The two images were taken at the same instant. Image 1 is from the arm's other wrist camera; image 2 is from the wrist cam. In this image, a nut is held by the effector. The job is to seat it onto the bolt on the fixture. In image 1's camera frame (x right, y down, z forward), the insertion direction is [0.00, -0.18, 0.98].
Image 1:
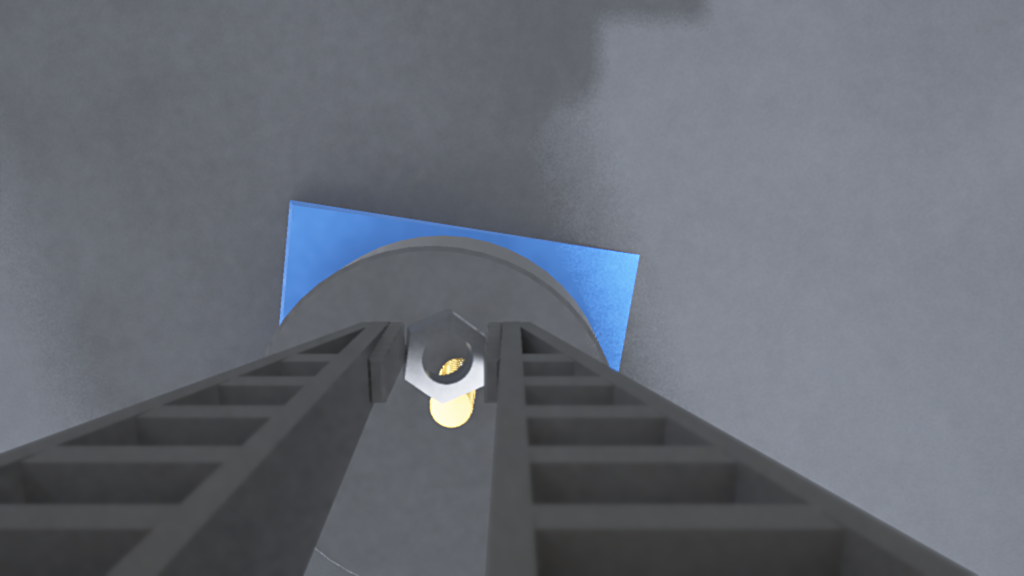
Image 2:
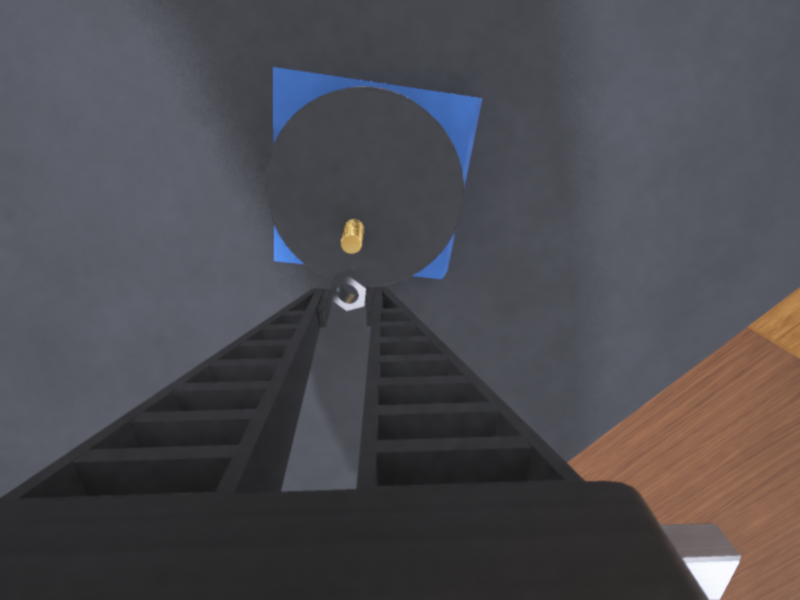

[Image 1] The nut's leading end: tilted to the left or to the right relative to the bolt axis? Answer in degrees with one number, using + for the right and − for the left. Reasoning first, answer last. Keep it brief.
Leading end at (442, 350)
10 mm back along its center line: (450, 364)
If it were straight, that would be at (436, 368)
The difference has a component of 12.6 px to the right
At about 6.47 px/mm, that's 12.6 / 6.47 = 1.9 mm
Its rear end leans asin(1.9 / 10) = 11° that way, so its leading end points to the left
=> -11
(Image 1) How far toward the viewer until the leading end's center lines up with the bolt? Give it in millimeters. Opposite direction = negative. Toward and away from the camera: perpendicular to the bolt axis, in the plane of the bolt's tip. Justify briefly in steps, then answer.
Image 1: leading end at (442, 350), bolt at (450, 408)
Image 2: leading end at (353, 284), bolt at (350, 244)
Let g be the gap along the axis, d the offset away from image 1's camera, and s the offset to the right in image 1
s ≈ -4.3 mm
In image 1 it looks -9.0 mm out along the axis: 0.36 g + 0.93 d + 0.04 s = -9.0
In image 2 it looks 14.5 mm out along the axis: 0.36 g - 0.93 d - 0.03 s = 14.5
Solving: g = 7.7 mm, d = -12.5 mm
=> -12.5
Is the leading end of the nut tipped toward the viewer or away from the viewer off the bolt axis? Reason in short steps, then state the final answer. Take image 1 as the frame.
Leading end at (442, 350)
10 mm back along its center line: (450, 364)
If it were straight, that would be at (436, 368)
The difference has a component of 7.4 px toward the viewer
At about 6.21 px/mm, that's 7.4 / 6.21 = 1.2 mm
Its rear end leans asin(1.2 / 10) = 7° that way, so its leading end points away from the viewer
=> Away
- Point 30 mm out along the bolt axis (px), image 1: (431, 485)
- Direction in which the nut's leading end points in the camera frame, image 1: [-0.22, -0.11, 0.97]
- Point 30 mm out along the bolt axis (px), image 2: (343, 278)
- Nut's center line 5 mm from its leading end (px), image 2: (349, 291)
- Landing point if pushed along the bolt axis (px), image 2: (354, 276)
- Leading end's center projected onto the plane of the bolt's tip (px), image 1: (447, 338)
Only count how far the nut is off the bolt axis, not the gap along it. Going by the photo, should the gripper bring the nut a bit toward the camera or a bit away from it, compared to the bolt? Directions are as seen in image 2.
A bit toward the camera, 12.7 mm.
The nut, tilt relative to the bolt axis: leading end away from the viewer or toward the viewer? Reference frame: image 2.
Toward
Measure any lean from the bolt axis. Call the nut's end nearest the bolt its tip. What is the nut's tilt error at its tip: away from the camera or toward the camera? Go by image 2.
The tip is off by 6° toward the camera.
